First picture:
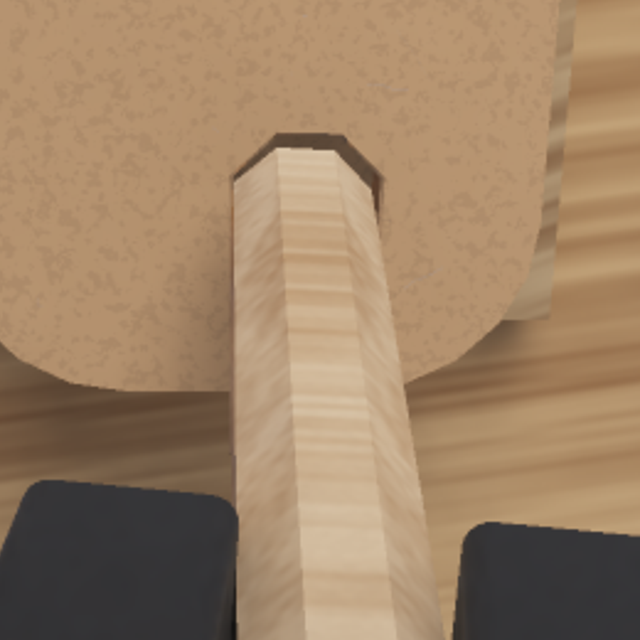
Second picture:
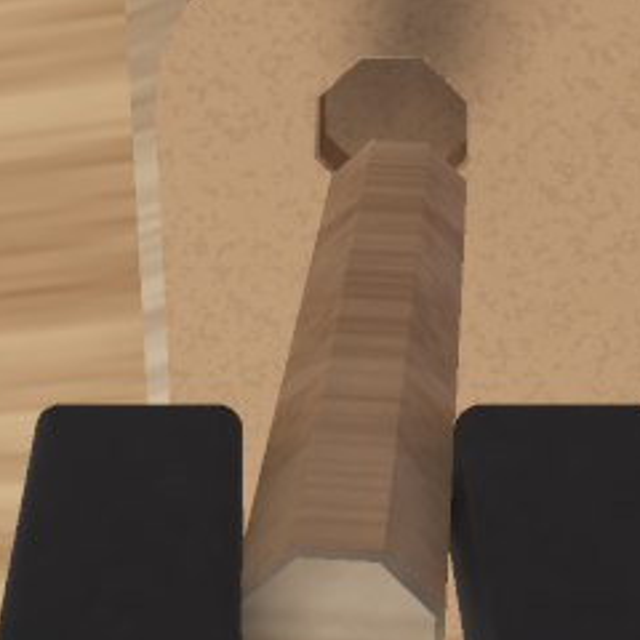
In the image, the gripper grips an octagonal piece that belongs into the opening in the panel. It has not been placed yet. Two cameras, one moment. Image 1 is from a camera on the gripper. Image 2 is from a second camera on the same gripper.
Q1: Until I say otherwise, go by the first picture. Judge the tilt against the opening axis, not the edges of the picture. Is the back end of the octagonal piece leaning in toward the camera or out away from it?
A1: away
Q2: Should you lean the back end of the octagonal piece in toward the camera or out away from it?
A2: toward
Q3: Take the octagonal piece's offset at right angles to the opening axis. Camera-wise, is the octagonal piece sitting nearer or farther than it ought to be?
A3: nearer
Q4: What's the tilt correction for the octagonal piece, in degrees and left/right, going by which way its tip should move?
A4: 3° left
